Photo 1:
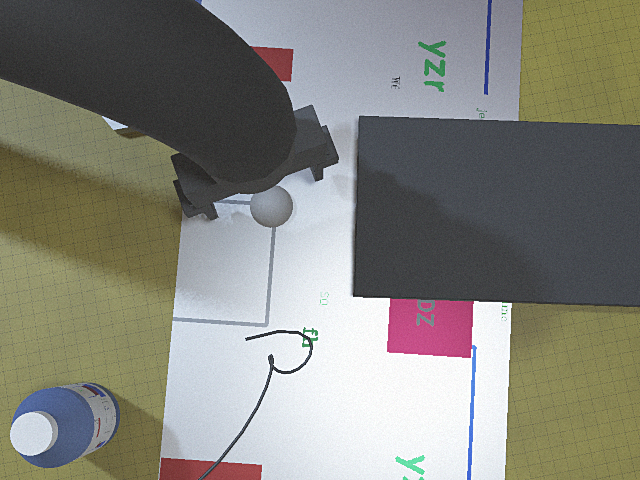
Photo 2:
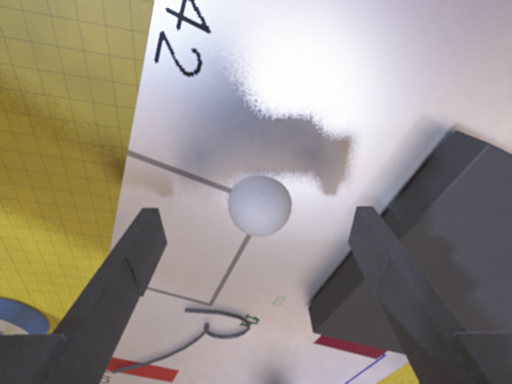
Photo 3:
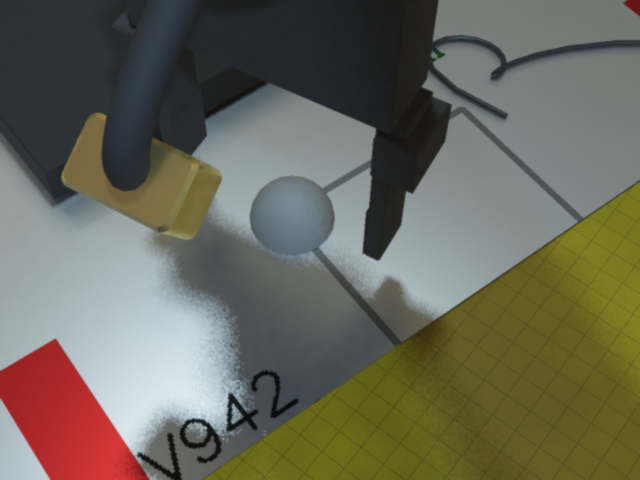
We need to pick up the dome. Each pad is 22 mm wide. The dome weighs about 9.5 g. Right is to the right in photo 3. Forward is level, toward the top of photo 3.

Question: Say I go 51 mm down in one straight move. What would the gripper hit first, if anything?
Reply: The table
